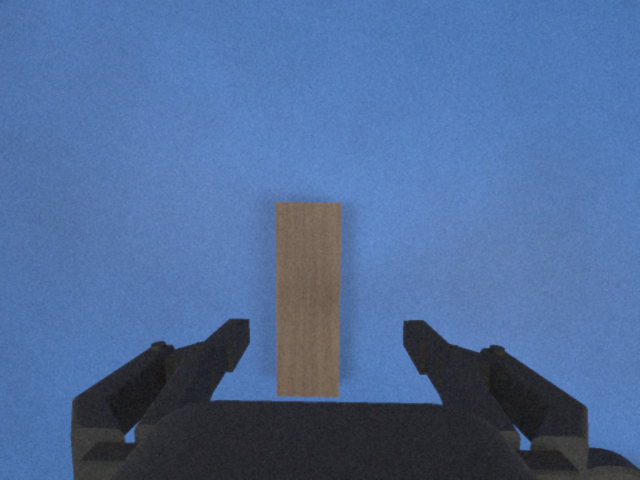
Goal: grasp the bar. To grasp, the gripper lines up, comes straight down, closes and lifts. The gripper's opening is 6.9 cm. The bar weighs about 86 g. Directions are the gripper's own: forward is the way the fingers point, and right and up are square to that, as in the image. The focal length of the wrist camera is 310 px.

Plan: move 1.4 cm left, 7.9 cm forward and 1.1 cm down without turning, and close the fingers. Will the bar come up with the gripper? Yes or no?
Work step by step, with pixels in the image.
Open fingertips: [257, 303] and [354, 303]
Their height above the table: 1.3 cm
Way in: clear.
The fingers overlap it by 1.2 cm from their tips.
Width at the pads: 4.2 cm
Once gripped, the pads press on it head-on.
Weight: about 86 g
Center of mass: [309, 297], 0.4 cm horizontally from the middle of where it's gripped
The pads can hold that.
Answer: Yes

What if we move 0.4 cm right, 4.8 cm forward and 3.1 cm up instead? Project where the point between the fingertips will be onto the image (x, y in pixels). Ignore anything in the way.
[333, 249]

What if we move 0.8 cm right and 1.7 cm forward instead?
[342, 319]
